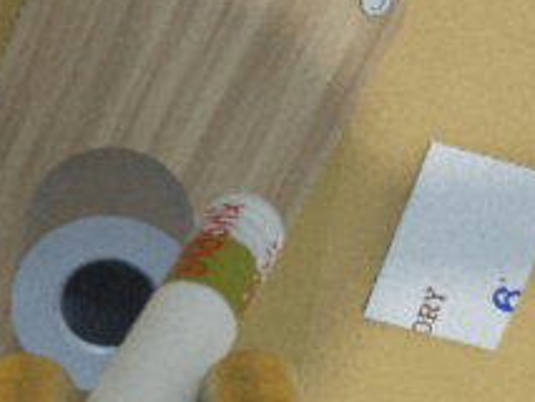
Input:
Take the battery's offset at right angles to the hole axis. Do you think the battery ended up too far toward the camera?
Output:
Yes

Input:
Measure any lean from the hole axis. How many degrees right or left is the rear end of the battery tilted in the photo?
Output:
22° left.

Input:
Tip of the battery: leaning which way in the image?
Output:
Right

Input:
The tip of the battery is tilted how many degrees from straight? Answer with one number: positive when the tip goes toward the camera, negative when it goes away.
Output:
+10°

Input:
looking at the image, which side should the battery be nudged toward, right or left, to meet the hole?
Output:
left
